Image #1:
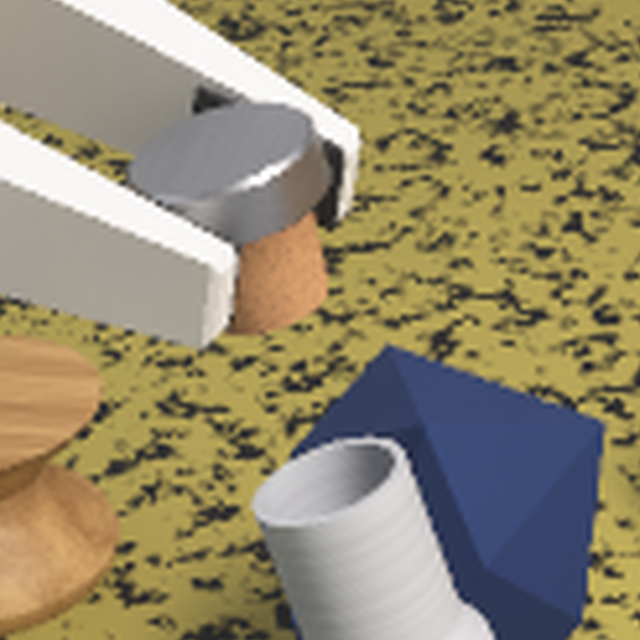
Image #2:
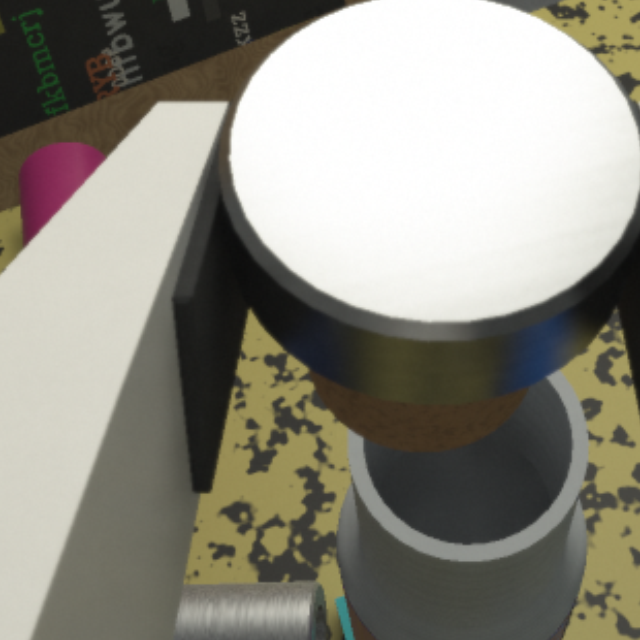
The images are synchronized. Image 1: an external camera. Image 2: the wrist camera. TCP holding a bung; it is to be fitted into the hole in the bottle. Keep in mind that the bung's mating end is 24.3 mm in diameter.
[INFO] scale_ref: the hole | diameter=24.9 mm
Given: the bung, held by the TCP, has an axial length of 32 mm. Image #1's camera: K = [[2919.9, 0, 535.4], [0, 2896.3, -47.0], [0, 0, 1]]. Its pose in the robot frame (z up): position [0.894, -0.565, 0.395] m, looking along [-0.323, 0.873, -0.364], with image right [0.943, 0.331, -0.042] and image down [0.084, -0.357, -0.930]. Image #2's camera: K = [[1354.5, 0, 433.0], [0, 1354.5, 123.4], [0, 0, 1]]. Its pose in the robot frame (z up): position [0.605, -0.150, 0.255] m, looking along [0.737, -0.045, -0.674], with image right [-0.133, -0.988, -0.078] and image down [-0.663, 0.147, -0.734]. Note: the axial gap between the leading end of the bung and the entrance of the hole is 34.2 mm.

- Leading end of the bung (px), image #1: (268, 301)
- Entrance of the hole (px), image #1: (328, 480)
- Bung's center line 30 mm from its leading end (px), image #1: (221, 155)
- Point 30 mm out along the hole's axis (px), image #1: (274, 336)
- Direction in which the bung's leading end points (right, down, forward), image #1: [0.23, 0.89, 0.39]
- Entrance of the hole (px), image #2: (467, 439)
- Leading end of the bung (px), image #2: (421, 345)
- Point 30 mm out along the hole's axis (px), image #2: (474, 334)
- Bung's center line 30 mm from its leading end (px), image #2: (436, 156)
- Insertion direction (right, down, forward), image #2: [0.00, 0.55, 0.84]
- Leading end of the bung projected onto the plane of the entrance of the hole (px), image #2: (423, 464)
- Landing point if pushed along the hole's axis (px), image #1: (330, 464)

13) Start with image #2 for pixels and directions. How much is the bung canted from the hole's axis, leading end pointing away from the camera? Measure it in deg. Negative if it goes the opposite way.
-6

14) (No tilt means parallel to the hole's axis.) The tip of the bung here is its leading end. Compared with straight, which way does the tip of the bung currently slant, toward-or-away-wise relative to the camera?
Toward the camera

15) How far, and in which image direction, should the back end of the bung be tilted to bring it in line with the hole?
3° to the left

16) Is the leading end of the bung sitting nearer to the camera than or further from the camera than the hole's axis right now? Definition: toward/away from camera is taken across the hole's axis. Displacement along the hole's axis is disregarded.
Nearer

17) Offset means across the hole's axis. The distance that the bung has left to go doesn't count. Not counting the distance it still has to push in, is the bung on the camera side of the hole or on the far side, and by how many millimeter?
On the camera side, 3 mm.

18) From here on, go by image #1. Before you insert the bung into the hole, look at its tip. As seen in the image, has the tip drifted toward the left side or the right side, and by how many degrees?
The left side, 2 degrees

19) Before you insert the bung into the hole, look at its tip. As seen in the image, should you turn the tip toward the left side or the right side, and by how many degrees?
The right side, 2 degrees

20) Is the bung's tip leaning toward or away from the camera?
It's leaning away from the camera.
